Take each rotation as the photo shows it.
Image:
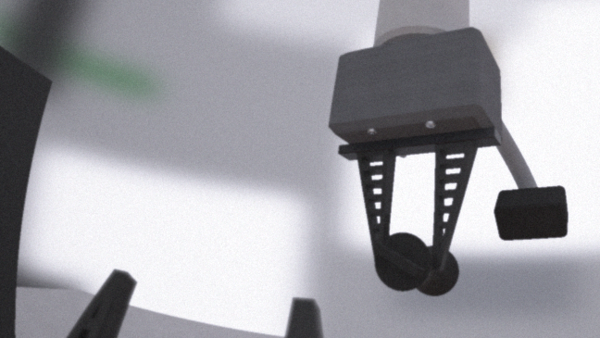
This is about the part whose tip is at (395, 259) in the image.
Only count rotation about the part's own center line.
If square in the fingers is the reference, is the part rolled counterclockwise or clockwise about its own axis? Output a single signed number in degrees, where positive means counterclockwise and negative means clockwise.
-28

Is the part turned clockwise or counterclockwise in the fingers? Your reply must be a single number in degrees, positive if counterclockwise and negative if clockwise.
-28
